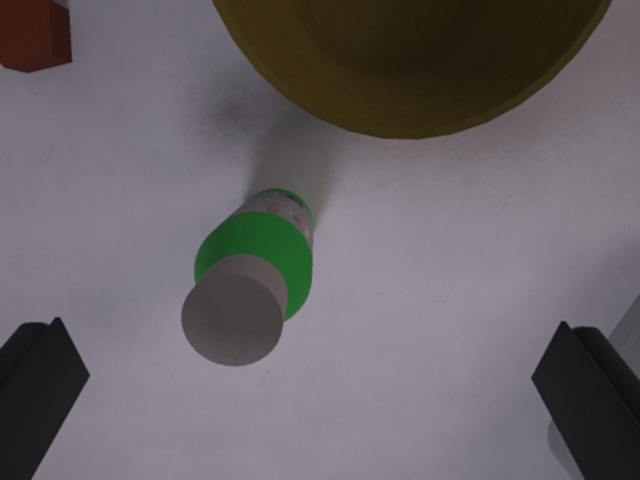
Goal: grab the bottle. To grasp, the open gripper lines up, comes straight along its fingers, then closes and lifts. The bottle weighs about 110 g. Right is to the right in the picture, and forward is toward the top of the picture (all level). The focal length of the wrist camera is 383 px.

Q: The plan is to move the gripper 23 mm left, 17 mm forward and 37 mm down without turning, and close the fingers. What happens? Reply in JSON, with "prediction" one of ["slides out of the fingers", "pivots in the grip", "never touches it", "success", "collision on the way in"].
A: {"prediction": "success"}

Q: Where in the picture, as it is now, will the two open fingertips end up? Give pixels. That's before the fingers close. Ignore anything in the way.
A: [66, 235] and [411, 239]
